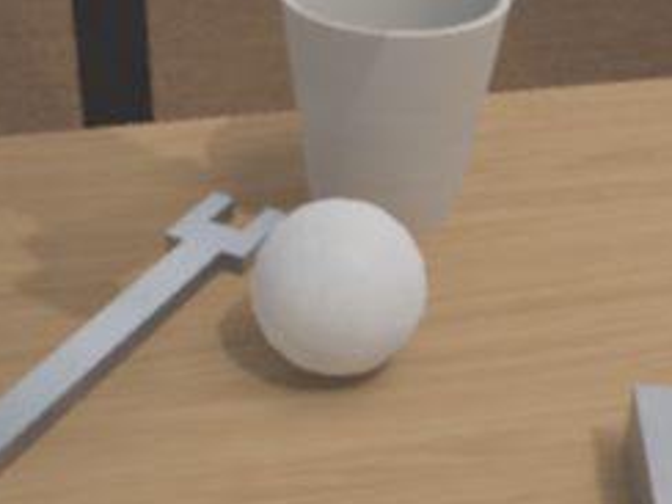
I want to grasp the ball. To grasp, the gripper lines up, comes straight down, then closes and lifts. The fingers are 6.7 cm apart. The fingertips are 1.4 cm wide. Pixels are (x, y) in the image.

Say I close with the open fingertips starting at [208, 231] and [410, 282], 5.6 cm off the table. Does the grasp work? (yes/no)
no
